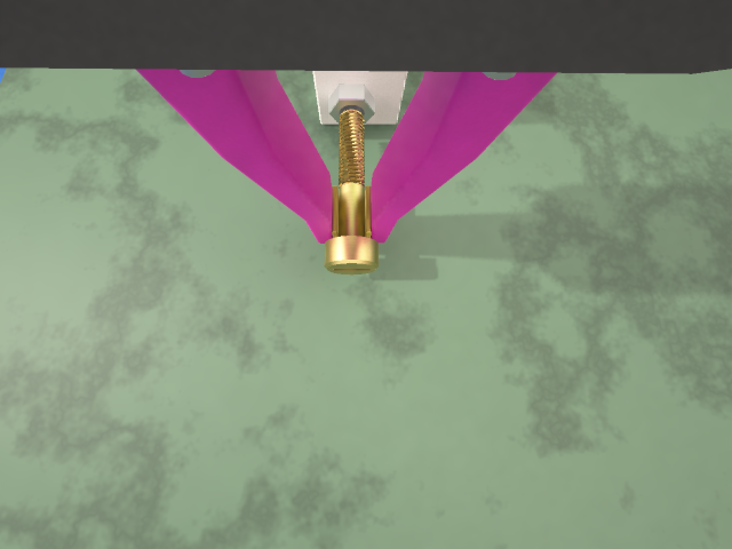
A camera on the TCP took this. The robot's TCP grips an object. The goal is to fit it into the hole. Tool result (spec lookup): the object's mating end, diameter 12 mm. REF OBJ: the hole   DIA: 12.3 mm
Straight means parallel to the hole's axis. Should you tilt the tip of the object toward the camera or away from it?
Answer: toward
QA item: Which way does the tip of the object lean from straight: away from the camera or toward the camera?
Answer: The tip leans 2° away from the camera.
